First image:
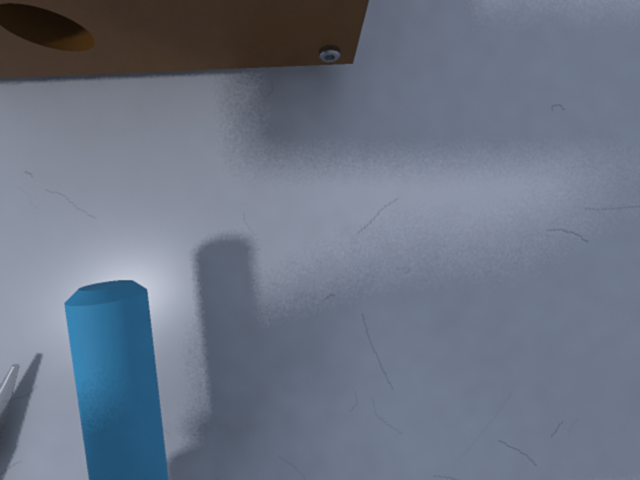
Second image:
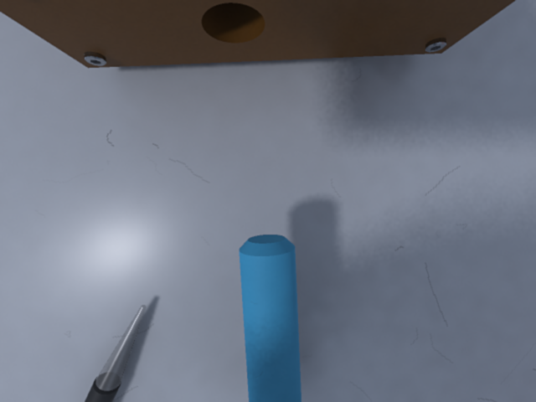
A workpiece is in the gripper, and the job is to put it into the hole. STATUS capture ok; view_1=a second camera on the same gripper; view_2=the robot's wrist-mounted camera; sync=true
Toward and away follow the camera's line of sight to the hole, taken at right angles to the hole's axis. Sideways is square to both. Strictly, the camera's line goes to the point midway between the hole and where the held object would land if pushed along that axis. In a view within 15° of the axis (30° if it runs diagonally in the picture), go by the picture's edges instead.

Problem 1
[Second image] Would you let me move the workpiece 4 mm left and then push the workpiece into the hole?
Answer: Yes. It's already straight, so go ahead.
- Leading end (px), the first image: (107, 284)
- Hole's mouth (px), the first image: (47, 30)
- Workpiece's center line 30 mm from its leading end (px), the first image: (126, 437)
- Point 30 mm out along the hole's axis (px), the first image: (72, 211)
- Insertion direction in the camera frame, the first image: [-0.05, -0.99, -0.10]
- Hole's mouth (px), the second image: (233, 25)
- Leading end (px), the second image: (266, 238)
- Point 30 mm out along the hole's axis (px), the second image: (243, 177)
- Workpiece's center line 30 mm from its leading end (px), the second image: (273, 366)
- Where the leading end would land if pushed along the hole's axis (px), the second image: (255, 25)
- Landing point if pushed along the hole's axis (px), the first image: (75, 30)
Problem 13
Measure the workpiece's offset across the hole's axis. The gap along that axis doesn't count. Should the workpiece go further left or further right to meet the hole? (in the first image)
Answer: left
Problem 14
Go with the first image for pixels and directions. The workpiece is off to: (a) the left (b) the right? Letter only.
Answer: b
